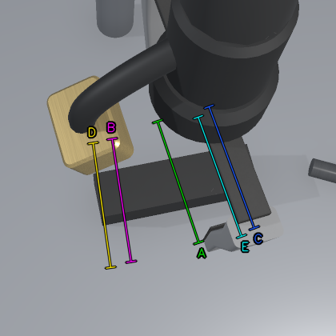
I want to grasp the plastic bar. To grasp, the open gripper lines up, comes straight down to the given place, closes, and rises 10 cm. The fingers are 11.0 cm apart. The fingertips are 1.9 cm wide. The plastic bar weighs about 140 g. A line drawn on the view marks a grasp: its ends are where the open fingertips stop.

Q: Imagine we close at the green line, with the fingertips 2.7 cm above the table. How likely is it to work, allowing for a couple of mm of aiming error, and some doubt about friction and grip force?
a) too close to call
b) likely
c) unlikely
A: b
